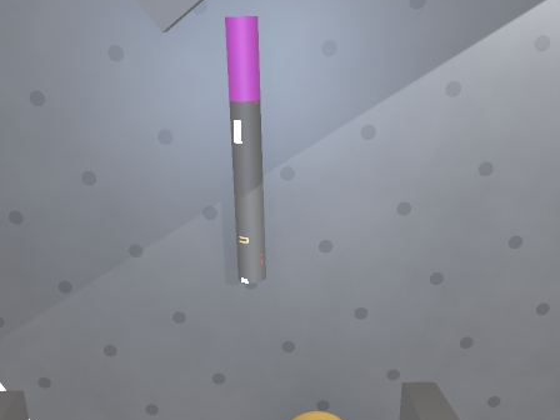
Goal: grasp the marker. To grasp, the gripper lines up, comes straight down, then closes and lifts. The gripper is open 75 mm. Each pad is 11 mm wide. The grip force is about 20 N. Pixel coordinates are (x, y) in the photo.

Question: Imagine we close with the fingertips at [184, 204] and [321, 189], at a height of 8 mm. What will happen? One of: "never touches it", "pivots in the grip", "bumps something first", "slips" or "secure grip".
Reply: secure grip
